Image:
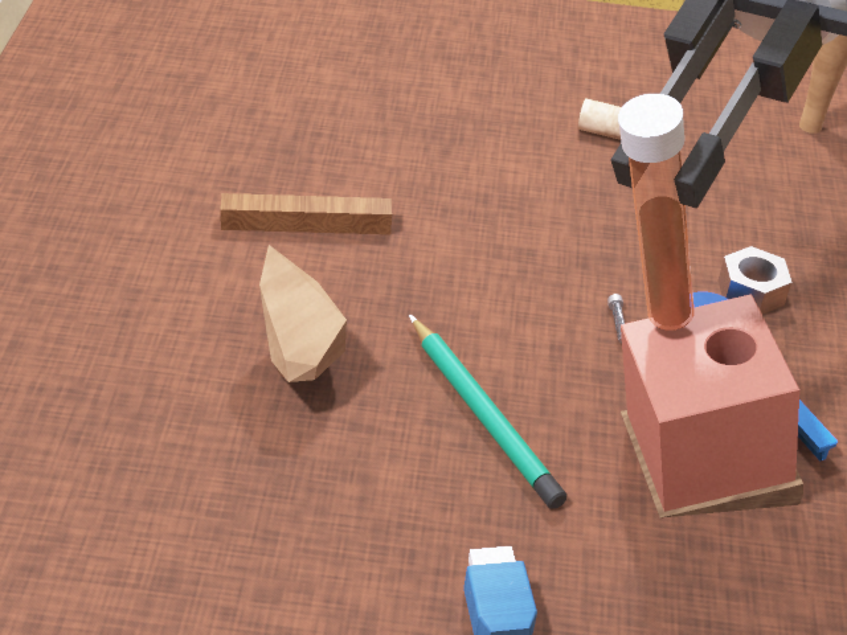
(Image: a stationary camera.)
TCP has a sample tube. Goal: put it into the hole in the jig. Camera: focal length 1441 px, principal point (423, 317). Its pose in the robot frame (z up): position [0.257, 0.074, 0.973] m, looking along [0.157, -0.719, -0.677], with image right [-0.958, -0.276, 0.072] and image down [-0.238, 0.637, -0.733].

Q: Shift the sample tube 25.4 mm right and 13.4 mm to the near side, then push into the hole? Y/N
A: No. Tilt the sample tube's tail end 2° right and 4° to the far side, pivoting on its tip. Then make that move, and guide it straight in.
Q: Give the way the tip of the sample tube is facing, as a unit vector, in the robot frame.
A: [-0.23, -0.17, -0.96]
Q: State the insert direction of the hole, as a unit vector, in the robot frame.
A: [-0.20, -0.10, -0.97]
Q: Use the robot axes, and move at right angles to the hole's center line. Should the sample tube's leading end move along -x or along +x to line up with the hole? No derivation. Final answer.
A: -x
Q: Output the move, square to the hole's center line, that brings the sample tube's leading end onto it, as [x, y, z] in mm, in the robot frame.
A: [-26.7, 9.4, 4.6]
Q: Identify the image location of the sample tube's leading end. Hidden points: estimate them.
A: (671, 314)
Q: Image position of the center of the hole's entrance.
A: (730, 345)
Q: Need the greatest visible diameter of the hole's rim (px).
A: 51
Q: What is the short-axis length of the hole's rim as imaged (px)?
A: 36
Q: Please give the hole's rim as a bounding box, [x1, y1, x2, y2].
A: [705, 328, 756, 364]
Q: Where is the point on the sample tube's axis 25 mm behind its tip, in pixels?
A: (667, 276)
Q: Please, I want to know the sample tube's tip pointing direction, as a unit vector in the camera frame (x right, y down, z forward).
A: [0.19, 0.65, 0.74]
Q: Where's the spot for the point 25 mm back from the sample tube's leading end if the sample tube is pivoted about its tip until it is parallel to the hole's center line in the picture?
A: (669, 273)
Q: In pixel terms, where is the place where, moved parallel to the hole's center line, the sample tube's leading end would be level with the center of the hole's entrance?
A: (671, 325)
